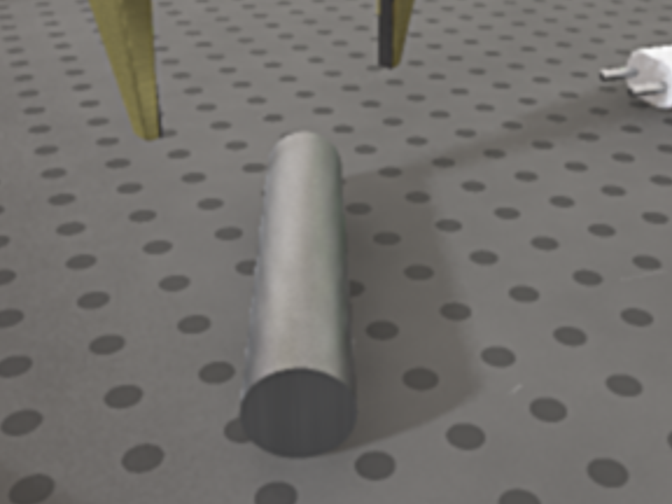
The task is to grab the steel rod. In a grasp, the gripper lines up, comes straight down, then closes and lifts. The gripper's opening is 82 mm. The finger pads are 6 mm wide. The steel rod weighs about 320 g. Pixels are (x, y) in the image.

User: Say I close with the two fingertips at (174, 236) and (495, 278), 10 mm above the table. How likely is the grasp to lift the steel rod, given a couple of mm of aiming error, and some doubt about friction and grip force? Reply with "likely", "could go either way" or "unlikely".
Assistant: could go either way
